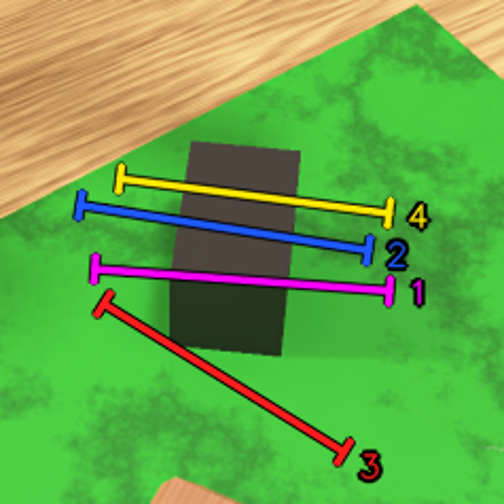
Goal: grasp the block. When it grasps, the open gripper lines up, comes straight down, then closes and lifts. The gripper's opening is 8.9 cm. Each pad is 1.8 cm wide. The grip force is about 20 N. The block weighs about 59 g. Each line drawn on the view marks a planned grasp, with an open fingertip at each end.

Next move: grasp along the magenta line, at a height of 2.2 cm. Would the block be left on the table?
No.
